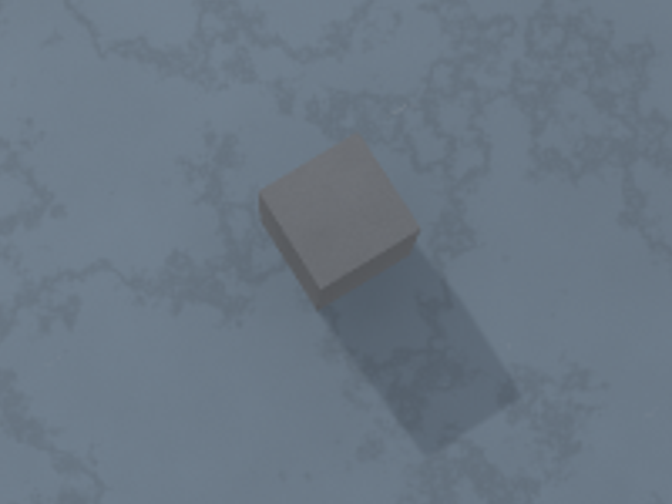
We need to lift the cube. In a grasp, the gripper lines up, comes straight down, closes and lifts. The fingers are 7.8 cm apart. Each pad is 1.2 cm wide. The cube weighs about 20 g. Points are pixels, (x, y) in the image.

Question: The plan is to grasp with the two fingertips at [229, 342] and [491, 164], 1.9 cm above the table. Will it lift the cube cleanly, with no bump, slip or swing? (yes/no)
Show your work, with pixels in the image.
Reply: Way in: clear.
The fingers overlap it by 0.9 cm from their tips.
Width at the pads: 2.8 cm
Once gripped, the pads press on it head-on.
Weight: about 20 g
Center of mass: [337, 224], 1.1 cm horizontally from the middle of where it's gripped
The pads can hold that.
Answer: yes
